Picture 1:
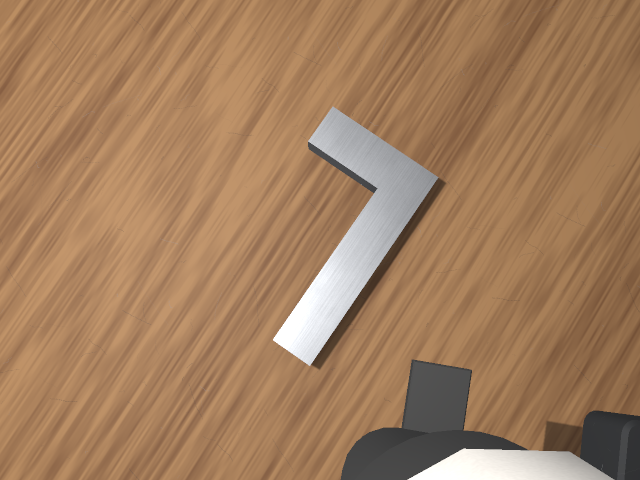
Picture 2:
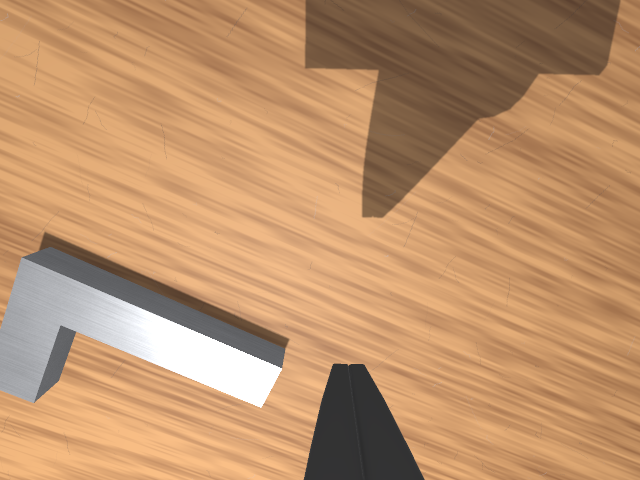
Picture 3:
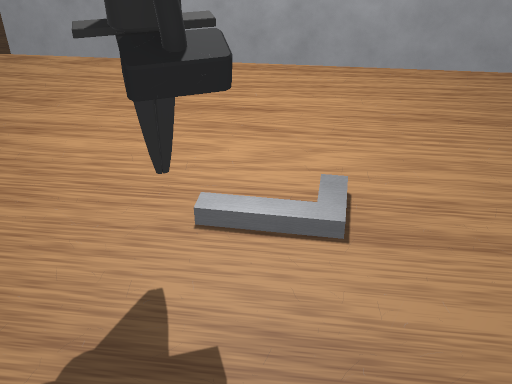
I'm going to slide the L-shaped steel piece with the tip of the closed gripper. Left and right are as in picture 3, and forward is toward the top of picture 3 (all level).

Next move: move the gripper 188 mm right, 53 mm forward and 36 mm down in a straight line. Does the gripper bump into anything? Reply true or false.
false
